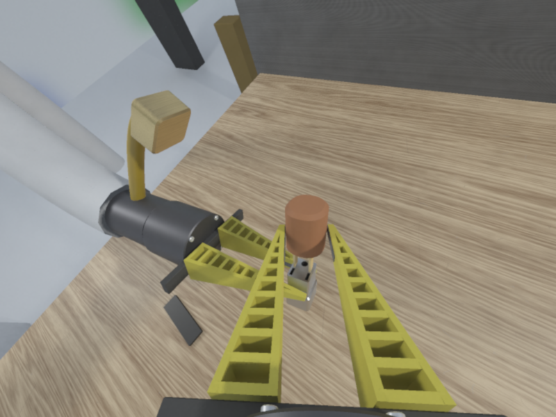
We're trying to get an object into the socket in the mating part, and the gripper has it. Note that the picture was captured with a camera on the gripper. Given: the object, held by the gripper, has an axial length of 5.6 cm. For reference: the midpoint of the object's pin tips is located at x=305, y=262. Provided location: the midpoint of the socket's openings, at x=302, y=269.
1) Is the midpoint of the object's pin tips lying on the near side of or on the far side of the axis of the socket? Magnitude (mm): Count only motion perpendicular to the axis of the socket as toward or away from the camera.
6 mm to the far side

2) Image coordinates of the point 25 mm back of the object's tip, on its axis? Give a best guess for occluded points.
x=305, y=239

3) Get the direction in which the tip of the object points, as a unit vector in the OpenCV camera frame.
[0.05, 0.83, 0.56]

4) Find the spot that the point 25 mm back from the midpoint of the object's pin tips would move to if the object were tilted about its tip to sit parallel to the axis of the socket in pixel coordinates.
x=305, y=239

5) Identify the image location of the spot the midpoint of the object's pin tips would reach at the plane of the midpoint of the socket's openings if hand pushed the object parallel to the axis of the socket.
x=305, y=263
